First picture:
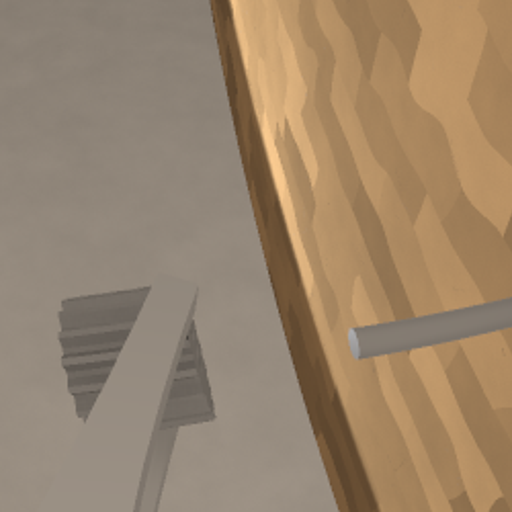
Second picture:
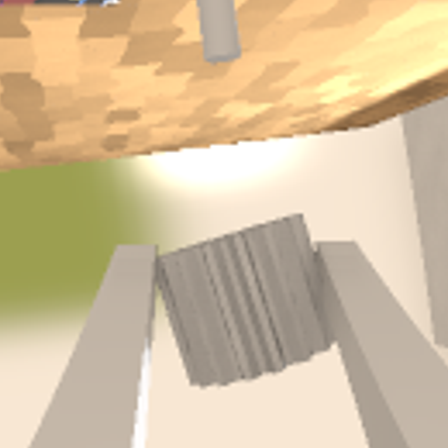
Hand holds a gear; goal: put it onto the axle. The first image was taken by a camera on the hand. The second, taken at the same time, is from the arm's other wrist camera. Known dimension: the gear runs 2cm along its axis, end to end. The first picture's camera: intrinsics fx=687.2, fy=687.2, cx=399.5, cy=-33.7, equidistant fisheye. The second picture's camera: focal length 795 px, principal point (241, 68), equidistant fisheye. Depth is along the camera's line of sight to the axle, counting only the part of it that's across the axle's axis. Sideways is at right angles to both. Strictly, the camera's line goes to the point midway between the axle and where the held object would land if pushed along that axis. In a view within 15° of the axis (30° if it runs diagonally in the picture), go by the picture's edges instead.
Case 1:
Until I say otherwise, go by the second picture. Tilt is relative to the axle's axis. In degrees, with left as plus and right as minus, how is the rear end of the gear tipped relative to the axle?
-9°

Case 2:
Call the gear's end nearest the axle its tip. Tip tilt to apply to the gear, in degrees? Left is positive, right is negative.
-9°

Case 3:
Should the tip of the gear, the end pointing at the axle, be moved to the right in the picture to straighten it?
Yes

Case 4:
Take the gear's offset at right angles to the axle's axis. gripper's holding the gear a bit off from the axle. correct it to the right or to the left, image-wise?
to the right
